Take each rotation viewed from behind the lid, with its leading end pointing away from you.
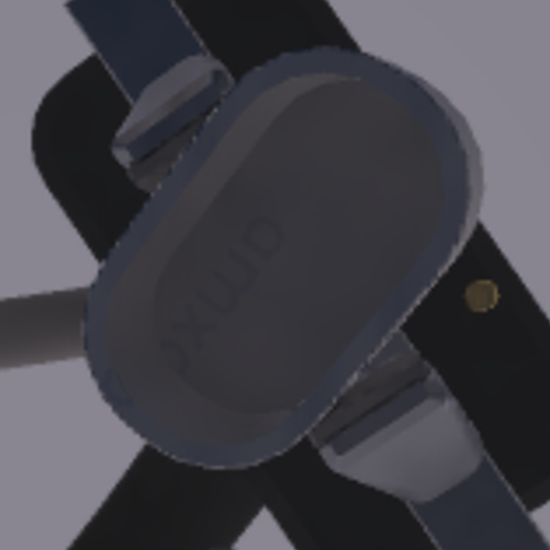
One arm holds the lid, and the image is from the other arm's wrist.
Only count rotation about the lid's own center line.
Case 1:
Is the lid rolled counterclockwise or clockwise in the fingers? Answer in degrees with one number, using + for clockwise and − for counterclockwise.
17
